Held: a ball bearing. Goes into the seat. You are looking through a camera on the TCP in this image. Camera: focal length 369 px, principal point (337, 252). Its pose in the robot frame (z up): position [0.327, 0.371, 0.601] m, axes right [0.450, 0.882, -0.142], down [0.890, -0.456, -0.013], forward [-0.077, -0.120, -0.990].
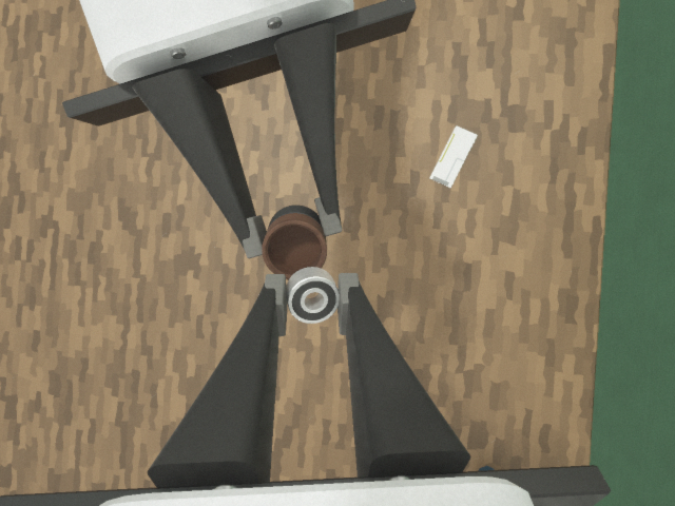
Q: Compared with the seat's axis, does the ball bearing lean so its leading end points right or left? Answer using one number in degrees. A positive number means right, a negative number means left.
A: -8.5
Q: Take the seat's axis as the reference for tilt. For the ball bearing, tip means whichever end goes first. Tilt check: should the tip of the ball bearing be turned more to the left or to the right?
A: right
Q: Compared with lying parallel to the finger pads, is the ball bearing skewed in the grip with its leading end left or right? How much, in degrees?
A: Left, 8.5°
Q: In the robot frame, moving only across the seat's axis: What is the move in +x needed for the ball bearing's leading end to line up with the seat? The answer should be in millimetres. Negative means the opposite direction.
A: -14
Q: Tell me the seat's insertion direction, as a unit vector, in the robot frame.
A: [-0.43, 0.00, -0.90]
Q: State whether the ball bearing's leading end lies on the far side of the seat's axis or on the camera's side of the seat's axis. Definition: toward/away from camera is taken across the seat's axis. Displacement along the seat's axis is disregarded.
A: Far side
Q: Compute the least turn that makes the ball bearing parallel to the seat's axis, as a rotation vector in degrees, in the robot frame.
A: [7, -4, -3]
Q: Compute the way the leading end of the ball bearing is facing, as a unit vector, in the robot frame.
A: [-0.49, -0.13, -0.86]
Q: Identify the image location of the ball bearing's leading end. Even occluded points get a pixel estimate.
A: (310, 289)
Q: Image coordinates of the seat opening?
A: (294, 252)
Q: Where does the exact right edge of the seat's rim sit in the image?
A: (321, 253)
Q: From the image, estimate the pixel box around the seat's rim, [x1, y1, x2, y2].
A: [267, 226, 321, 276]
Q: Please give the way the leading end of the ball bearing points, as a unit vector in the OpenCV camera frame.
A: [-0.21, -0.36, 0.91]
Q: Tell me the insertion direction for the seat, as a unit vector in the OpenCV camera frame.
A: [-0.07, -0.37, 0.92]
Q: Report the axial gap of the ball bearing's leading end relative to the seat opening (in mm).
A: 2 mm
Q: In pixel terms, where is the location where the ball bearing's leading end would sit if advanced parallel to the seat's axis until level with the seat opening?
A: (310, 286)
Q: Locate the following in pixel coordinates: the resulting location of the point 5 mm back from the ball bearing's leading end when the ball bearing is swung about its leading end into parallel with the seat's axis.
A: (310, 295)
